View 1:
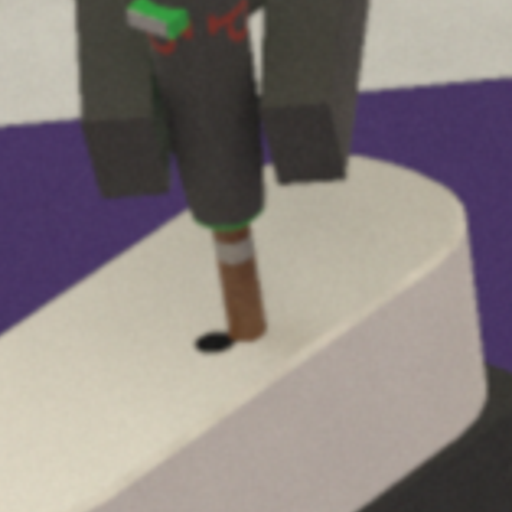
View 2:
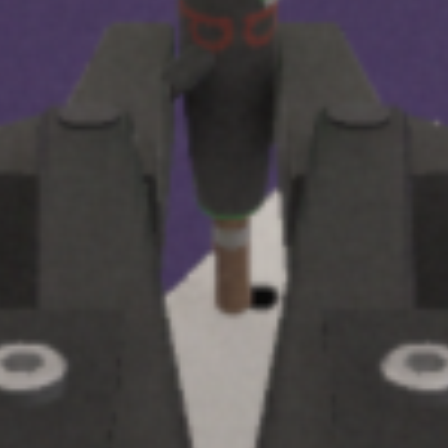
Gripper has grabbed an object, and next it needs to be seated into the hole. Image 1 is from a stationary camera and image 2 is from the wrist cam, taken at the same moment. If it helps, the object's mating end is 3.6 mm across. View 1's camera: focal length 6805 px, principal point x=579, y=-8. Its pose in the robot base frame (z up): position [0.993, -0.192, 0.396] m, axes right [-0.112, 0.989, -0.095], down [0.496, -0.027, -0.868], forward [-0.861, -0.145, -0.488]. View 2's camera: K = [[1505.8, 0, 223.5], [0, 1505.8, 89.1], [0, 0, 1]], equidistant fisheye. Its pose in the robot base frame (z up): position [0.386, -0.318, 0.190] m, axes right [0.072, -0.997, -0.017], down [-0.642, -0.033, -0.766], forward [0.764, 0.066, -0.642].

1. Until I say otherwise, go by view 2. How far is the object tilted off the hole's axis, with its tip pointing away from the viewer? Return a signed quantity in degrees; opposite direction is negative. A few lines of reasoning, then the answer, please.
If it were straight, the object would be seen about 42° from end-on
It's seen about 47° from end-on
Its top leans 47 - 42 = 5° away from the viewer, so its tip points toward the viewer
Answer: -5

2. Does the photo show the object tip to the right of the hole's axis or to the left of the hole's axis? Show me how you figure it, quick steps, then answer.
Tip at x=232, y=304, hole at x=261, y=297
Gap along the axis ≈ 0.3 mm
Pushed straight in, it lands at x=232, y=306
Its miss has a component of 28.3 px to the left
Scale that way ≈ 9.84 px/mm
Offset = 28.3 / 9.84 = 2.9 mm
Answer: left

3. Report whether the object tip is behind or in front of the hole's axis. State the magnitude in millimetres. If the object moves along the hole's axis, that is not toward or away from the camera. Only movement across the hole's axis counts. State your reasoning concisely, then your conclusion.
View 2: tip at x=232, y=304, hole at x=261, y=297
View 1: tip at x=248, y=331, hole at x=215, y=342
Let g be the gap along the axis, d the offset away from view 2's camera, and s the offset to the right in view 2
s ≈ -2.9 mm
In view 2 it looks -0.7 mm out along the axis: 0.67 g + 0.74 d + 0.01 s = -0.7
In view 1 it looks 0.6 mm out along the axis: 0.85 g - 0.52 d + 0.09 s = 0.6
Solving: g = 0.3 mm, d = -1.2 mm
Answer: in front, 1.2 mm

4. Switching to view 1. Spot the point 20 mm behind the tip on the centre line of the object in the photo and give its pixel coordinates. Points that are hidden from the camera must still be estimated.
x=218, y=151

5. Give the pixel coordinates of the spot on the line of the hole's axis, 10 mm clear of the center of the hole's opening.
x=201, y=247

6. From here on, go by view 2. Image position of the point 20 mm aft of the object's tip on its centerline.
x=230, y=145

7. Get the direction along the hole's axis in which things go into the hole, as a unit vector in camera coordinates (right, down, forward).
[0.02, 0.77, 0.64]

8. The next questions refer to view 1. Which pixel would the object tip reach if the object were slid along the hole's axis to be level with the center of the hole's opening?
x=248, y=333

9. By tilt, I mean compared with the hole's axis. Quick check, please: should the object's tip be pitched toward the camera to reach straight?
Yes
